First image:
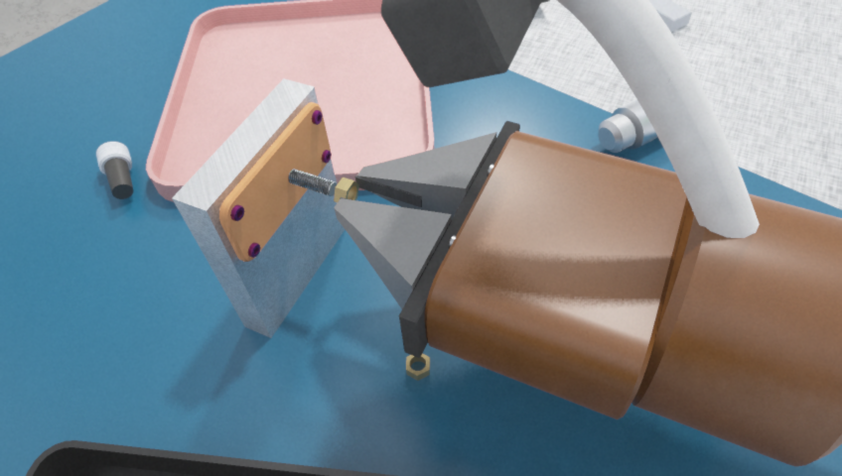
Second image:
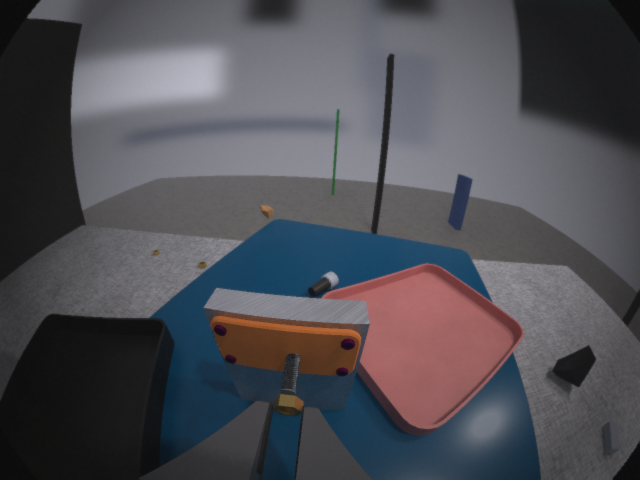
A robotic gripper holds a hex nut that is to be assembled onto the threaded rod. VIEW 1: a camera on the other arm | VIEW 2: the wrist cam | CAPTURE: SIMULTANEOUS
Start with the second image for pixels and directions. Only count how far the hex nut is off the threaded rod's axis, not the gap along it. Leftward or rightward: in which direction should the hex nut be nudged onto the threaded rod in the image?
Leftward
